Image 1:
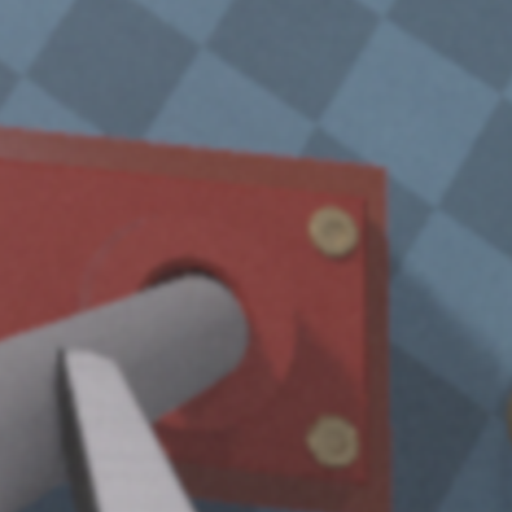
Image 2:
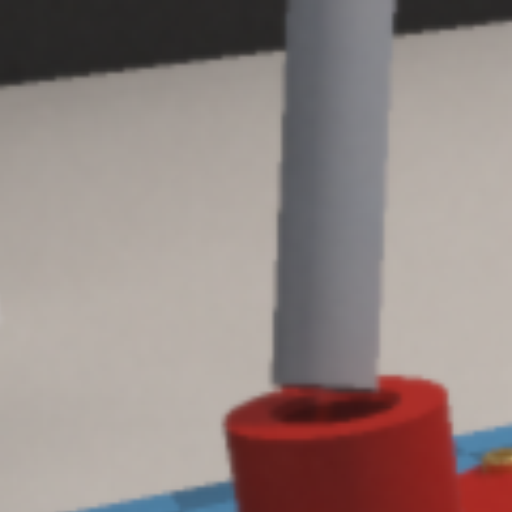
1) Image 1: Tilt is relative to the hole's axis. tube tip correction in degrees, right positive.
-20

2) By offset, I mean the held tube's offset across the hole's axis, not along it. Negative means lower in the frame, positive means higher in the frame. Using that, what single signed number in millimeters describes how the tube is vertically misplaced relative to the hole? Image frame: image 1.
-1.0 mm

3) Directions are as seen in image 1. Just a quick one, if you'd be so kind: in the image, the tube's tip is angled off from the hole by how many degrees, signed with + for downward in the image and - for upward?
-3°
